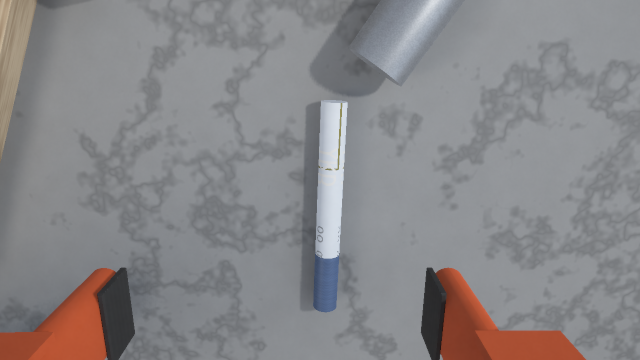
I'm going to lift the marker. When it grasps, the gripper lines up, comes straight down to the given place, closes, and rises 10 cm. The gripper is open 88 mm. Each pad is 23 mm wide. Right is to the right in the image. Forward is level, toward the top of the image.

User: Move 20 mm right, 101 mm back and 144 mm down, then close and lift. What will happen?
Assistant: It's held firmly, and lifts cleanly.

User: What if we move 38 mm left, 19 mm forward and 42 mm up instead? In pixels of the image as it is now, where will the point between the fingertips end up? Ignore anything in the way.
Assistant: (61, 339)

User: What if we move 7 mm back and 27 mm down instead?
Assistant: (284, 276)

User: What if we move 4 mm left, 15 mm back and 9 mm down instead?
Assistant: (269, 326)
